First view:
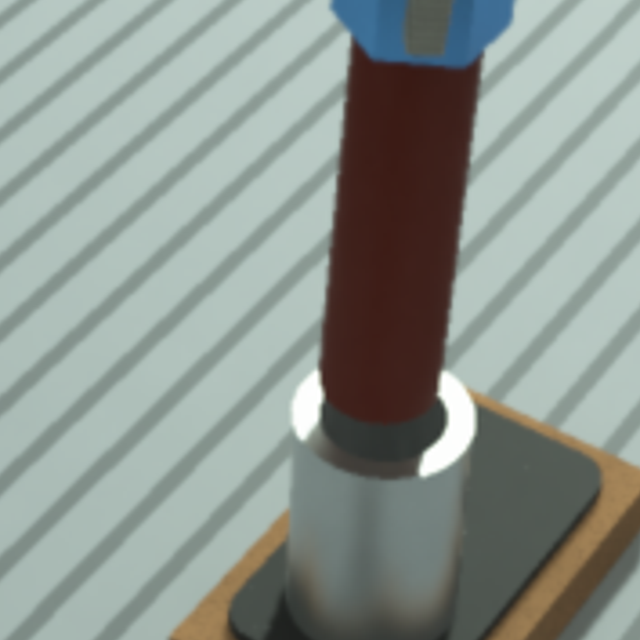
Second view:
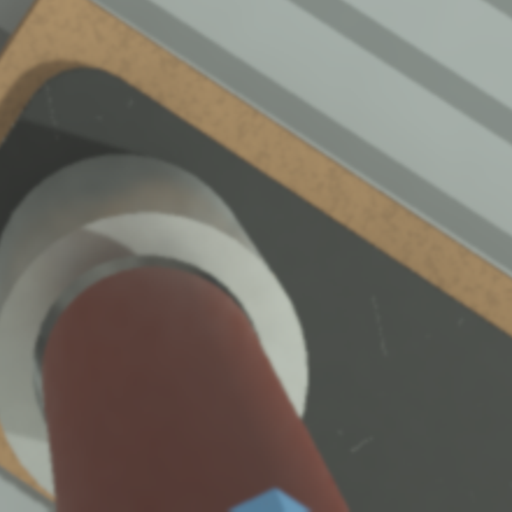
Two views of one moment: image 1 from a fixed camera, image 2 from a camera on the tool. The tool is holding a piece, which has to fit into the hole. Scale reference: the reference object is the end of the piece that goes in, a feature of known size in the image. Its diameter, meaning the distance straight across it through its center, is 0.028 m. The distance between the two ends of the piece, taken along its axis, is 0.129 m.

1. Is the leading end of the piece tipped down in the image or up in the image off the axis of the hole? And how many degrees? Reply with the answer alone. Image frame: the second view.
2° up
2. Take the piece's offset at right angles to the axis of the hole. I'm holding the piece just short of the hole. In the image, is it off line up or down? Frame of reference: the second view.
up
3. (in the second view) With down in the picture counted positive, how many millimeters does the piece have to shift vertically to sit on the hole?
1.6 mm
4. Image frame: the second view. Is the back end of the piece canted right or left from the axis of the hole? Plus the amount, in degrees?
1° right
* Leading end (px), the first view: (378, 387)
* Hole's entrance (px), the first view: (383, 414)
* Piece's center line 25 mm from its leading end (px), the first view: (388, 302)
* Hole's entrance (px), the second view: (148, 371)
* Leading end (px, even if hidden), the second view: (151, 373)
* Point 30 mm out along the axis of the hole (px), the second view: (165, 431)
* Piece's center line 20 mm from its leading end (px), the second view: (166, 420)
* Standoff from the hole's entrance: 8.3 mm
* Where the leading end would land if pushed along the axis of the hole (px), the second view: (147, 358)
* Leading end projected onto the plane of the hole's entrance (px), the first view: (376, 415)
